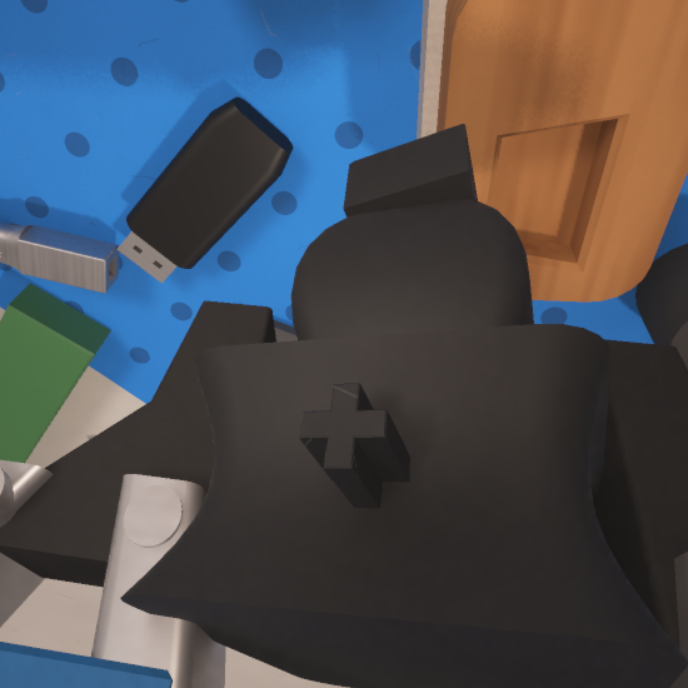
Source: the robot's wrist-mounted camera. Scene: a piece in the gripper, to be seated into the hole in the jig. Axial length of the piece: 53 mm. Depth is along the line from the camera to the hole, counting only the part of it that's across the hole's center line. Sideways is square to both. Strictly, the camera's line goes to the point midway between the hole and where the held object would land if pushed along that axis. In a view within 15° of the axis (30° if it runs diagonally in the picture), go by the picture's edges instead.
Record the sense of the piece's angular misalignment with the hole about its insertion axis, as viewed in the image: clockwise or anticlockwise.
anticlockwise

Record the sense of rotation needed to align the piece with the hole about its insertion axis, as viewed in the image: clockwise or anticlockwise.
clockwise

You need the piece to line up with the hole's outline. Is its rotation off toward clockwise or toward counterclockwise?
It's off toward counterclockwise.

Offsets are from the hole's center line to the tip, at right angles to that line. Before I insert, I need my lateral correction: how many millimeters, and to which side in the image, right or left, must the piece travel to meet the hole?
17.2 mm, right

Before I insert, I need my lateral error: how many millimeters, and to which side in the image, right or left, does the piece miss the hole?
17.2 mm, left

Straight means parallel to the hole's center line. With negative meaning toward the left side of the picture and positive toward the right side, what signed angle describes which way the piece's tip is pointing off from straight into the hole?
+4°

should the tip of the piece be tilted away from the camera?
yes

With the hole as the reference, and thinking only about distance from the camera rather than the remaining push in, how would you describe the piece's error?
Closer to the camera than the target

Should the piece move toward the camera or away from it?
away
